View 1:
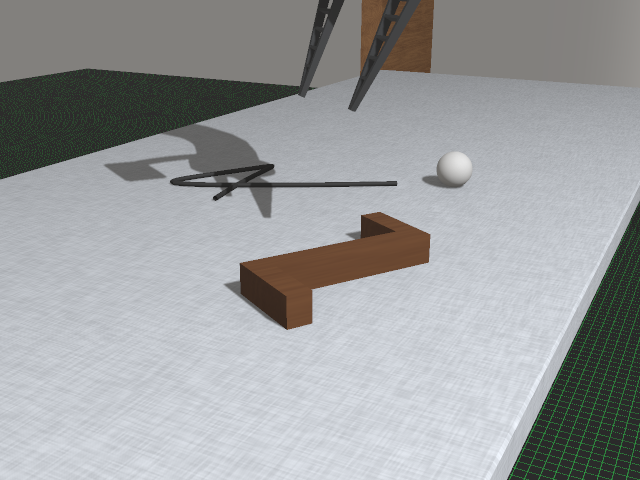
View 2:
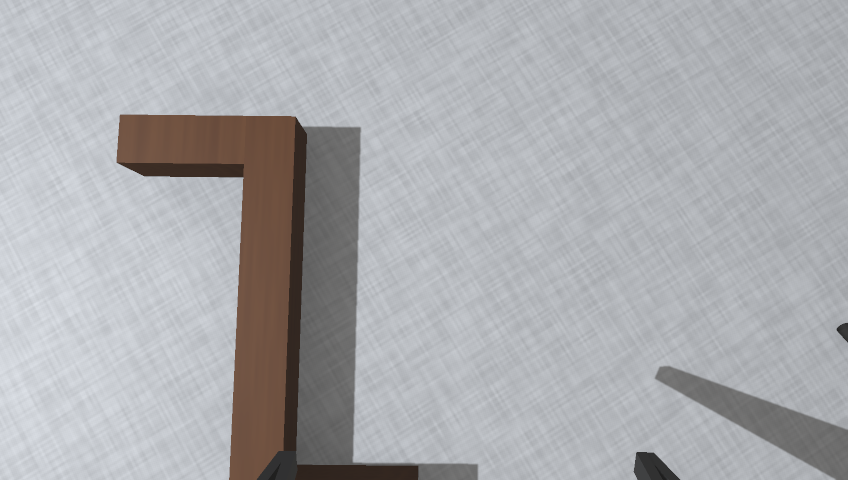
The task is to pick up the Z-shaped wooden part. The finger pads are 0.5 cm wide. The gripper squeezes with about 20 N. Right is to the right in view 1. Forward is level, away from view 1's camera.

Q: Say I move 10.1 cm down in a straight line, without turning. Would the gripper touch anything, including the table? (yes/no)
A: no
